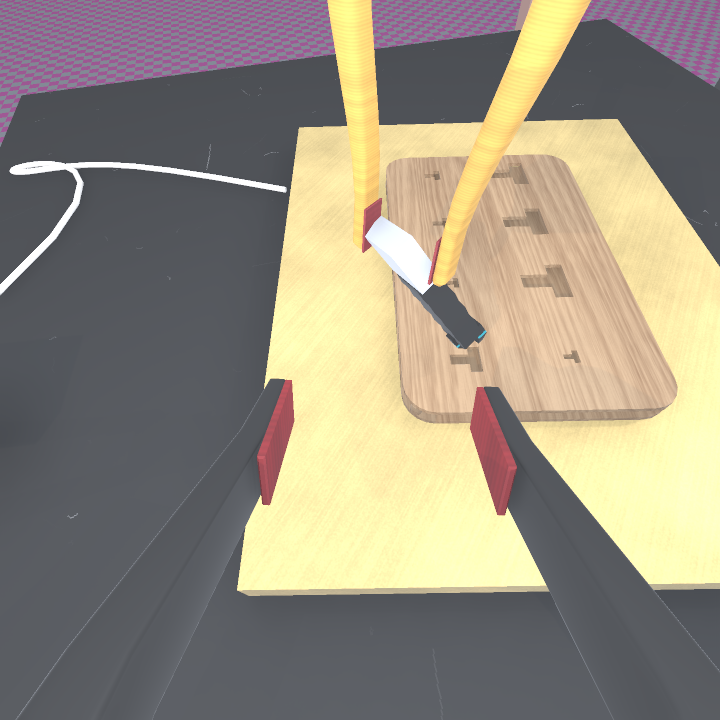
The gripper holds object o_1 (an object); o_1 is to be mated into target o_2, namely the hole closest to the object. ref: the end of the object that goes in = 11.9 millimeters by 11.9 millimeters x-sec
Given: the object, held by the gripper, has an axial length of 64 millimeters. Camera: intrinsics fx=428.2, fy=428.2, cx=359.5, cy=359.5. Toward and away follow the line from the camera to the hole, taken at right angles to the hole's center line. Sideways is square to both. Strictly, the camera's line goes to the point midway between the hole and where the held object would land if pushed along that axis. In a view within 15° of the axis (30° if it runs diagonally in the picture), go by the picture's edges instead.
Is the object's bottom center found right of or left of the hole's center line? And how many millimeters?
0.2 mm left
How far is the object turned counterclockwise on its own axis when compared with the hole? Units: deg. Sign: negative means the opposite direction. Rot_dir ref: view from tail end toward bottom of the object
30
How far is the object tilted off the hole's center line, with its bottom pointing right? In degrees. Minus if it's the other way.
31
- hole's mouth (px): (465, 358)
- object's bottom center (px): (470, 341)
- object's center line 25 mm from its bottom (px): (443, 306)
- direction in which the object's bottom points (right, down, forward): [0.57, 0.47, 0.67]
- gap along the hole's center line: 12.8 mm
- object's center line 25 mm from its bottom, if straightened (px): (484, 298)
